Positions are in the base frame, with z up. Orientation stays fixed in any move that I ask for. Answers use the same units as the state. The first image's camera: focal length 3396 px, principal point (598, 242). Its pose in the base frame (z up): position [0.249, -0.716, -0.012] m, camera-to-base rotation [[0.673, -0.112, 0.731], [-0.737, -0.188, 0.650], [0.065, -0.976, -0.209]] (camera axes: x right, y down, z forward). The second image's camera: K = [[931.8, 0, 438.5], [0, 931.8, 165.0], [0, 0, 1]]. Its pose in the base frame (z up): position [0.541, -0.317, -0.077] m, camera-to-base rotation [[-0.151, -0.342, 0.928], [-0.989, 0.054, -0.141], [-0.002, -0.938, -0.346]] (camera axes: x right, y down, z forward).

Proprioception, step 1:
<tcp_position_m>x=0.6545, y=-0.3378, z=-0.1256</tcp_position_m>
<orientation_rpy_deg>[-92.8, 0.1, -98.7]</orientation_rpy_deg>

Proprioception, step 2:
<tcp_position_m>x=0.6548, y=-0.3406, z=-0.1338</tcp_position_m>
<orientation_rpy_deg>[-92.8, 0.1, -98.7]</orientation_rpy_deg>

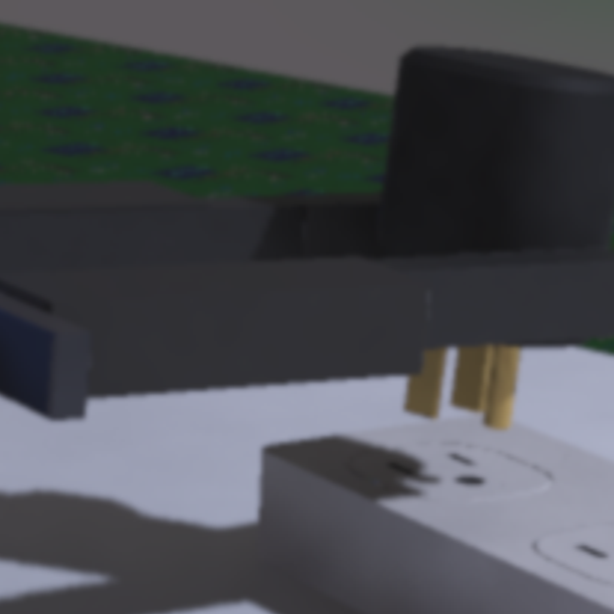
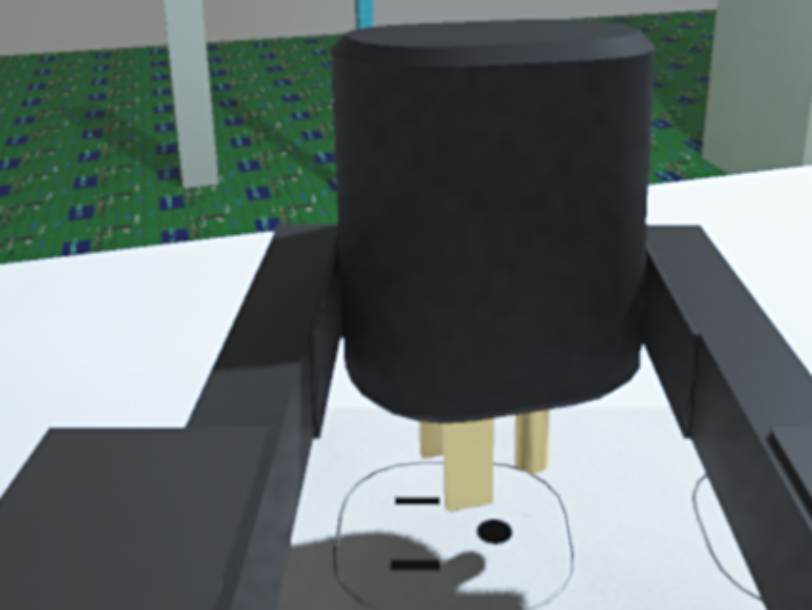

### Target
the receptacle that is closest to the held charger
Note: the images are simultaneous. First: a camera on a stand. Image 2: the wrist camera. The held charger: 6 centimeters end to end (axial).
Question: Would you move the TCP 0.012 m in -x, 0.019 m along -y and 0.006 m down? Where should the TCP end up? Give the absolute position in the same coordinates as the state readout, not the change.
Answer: x=0.6428, y=-0.3596, z=-0.1398
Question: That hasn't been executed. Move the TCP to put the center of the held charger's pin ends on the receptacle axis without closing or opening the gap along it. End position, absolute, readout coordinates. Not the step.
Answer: x=0.6562, y=-0.3356, z=-0.1338
